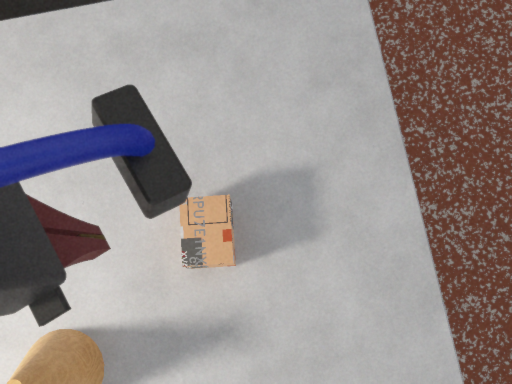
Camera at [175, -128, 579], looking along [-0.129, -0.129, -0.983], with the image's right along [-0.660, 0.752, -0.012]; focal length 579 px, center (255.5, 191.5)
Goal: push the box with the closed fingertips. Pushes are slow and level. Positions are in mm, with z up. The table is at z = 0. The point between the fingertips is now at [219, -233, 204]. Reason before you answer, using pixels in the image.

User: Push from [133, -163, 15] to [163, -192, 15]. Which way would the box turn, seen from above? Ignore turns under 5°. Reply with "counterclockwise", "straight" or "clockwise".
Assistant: Center of mass: [208, 233]
Path: [264, 242] to [221, 245]
Looking along the push, its line passes 11 mm left of the center of mass.
Pushing on the left turns it clockwise.
Answer: clockwise
